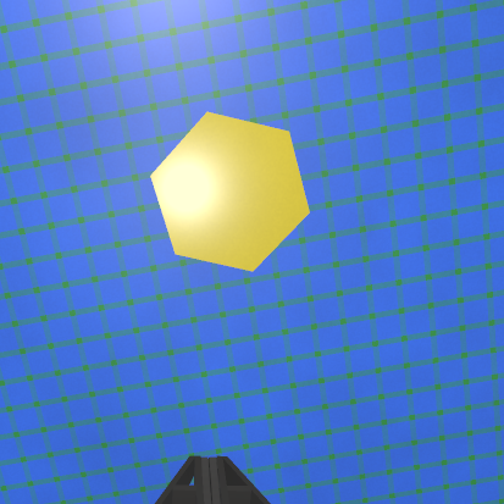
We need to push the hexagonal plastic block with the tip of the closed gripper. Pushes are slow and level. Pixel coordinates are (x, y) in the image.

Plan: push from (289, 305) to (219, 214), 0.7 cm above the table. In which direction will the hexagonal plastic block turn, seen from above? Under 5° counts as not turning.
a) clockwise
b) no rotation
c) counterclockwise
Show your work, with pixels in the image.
In the image, it goes mostly up.
The center of mass is at (224, 193). Projected to the push's height, it's at (220, 192).
The push's line passes left of the center of mass.
Pushing up, left of the center of mass, turns it clockwise.
Answer: a
